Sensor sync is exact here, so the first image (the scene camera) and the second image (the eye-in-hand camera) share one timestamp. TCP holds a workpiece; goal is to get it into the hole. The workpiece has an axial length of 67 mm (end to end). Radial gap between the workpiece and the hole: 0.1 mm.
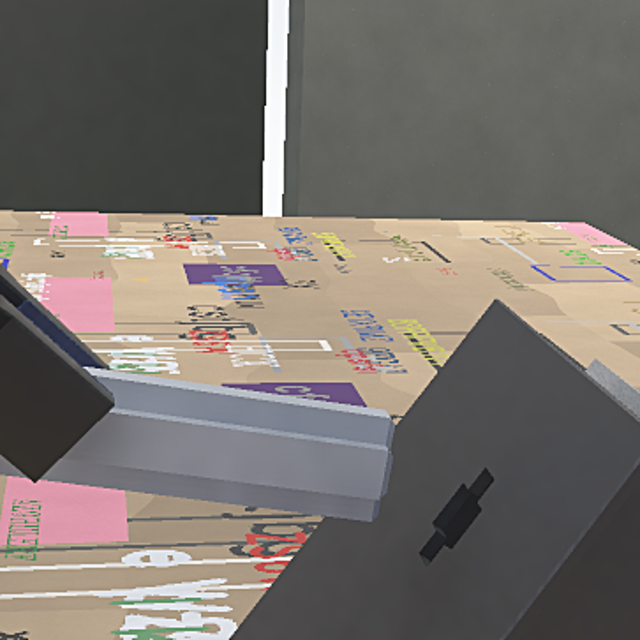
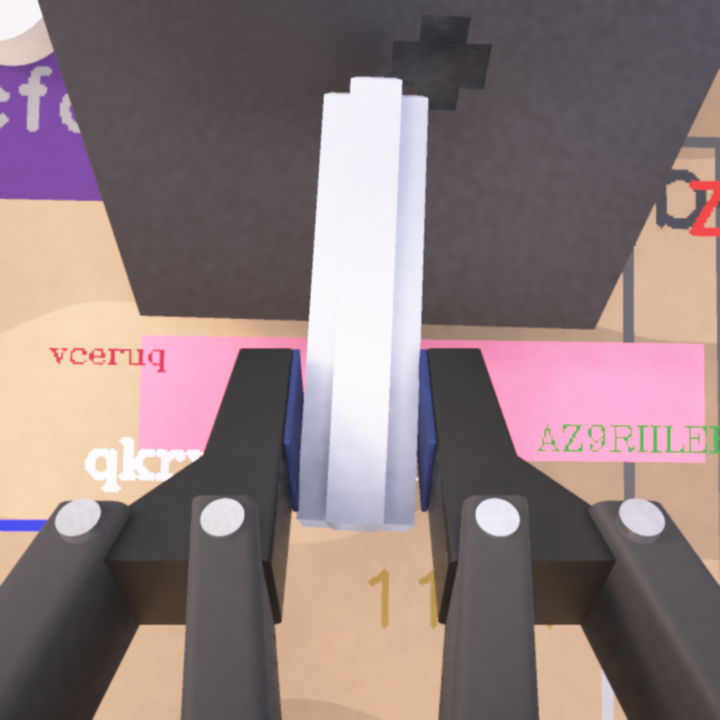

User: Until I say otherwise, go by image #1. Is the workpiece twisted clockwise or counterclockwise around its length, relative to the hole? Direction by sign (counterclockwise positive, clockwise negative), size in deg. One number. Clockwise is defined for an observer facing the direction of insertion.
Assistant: 2
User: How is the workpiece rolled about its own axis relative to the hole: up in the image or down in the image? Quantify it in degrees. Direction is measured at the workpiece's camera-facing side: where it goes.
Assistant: 2° up
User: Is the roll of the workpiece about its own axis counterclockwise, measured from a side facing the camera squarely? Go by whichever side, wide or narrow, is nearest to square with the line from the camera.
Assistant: no
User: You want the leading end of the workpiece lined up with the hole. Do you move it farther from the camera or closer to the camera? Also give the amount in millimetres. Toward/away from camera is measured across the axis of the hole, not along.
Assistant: 11 mm closer
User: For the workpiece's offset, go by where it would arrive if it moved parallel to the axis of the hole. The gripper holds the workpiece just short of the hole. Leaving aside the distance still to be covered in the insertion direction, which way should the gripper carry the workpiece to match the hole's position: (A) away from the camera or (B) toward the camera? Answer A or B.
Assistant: B
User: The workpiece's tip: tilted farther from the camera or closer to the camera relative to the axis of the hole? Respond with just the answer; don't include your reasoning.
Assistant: closer
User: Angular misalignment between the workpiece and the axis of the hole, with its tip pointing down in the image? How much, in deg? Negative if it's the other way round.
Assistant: -27
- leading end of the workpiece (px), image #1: (384, 466)
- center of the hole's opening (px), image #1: (456, 516)
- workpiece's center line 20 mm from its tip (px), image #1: (253, 448)
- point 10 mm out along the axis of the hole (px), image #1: (404, 479)
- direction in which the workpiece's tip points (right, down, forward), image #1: [0.94, 0.17, 0.30]
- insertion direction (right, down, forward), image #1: [0.73, 0.60, 0.31]
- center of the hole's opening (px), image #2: (439, 65)
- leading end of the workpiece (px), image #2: (376, 104)
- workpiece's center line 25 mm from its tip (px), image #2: (369, 250)
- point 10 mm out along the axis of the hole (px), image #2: (444, 96)
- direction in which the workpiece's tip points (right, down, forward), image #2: [0.05, -0.98, 0.20]
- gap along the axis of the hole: 11 mm
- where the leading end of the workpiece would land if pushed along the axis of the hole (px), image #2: (375, 70)
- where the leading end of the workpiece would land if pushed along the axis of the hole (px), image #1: (439, 505)
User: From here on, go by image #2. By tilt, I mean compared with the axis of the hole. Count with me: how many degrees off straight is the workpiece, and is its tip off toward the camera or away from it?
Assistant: 27 degrees, toward the camera.
